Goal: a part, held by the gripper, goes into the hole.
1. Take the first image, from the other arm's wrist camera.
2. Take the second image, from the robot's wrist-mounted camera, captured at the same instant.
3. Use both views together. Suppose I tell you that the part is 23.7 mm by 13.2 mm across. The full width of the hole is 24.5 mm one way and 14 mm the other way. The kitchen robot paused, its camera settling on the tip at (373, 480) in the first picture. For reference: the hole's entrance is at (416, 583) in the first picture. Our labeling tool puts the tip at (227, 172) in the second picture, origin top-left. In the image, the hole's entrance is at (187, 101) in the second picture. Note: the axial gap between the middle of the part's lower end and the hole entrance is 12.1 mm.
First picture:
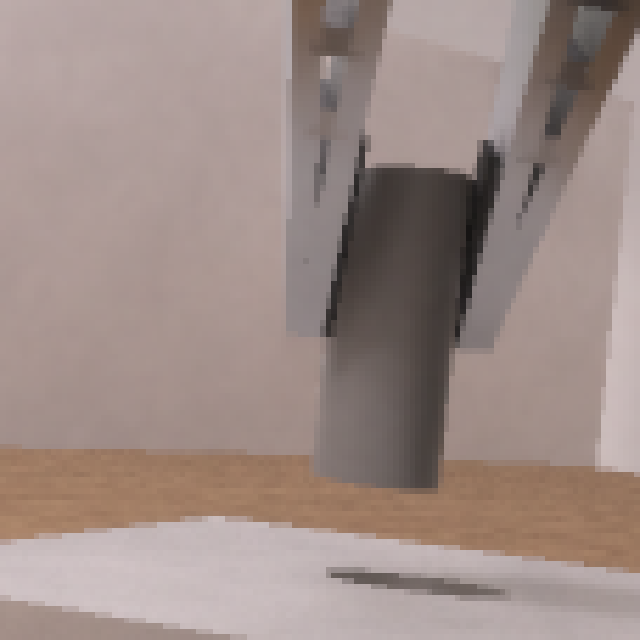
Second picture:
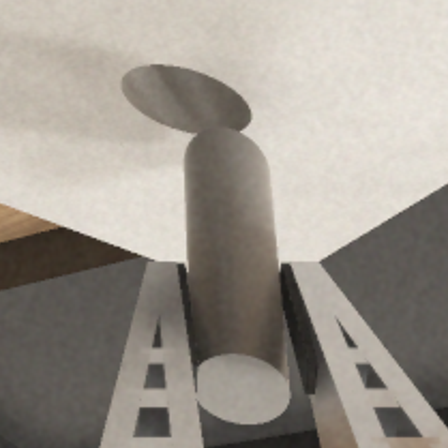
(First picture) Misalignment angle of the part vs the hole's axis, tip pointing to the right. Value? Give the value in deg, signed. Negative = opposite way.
0

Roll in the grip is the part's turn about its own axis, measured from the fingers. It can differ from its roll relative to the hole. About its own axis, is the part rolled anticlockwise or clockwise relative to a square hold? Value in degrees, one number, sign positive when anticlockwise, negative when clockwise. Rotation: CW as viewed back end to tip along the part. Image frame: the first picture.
16

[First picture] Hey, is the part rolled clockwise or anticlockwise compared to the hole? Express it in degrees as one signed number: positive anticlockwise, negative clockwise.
-39

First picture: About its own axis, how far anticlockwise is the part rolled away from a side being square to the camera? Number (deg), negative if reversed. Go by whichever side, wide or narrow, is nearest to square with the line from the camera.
27

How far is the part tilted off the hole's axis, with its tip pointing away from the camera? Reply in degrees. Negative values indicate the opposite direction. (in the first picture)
0

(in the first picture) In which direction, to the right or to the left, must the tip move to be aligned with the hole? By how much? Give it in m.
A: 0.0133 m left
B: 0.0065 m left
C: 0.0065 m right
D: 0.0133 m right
C

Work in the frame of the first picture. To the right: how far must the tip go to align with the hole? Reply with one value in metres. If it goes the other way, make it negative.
0.0065
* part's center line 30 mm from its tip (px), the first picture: (398, 237)
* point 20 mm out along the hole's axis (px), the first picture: (431, 421)
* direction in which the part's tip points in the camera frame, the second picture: [0.01, -0.84, 0.54]
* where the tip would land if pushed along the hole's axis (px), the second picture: (223, 112)
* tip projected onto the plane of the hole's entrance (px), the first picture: (364, 577)

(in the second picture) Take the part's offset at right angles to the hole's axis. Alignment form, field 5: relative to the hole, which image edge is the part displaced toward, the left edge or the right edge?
Right edge

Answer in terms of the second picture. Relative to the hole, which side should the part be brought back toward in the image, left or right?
Left
